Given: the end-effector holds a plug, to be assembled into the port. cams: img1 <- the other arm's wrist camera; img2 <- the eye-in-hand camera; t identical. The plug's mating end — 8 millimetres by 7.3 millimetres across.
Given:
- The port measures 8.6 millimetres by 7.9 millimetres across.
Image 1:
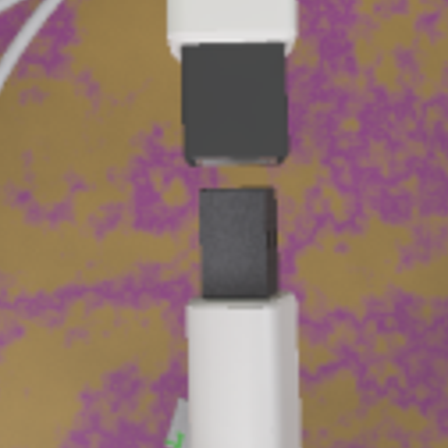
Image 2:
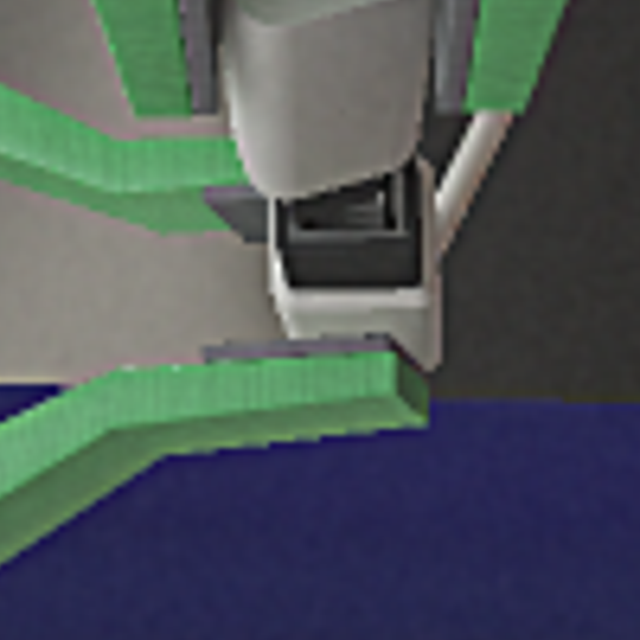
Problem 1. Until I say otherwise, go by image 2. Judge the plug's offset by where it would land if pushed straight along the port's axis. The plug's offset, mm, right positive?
-1.7 mm

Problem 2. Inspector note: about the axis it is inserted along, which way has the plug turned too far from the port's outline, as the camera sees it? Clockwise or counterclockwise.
counterclockwise

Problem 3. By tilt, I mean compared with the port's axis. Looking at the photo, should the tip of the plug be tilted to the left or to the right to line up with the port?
To the right.

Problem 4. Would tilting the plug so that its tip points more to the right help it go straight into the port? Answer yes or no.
yes

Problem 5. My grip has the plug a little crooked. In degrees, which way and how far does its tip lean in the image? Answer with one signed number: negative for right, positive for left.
4°
